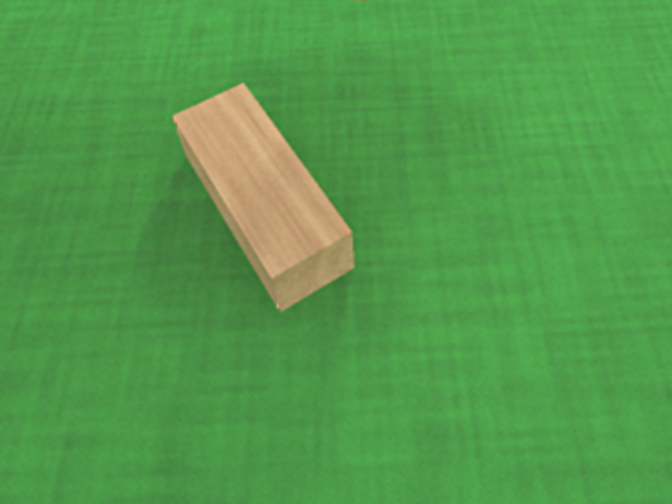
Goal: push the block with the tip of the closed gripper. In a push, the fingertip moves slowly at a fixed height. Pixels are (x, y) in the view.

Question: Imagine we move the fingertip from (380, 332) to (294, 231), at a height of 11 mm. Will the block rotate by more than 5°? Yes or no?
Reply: No
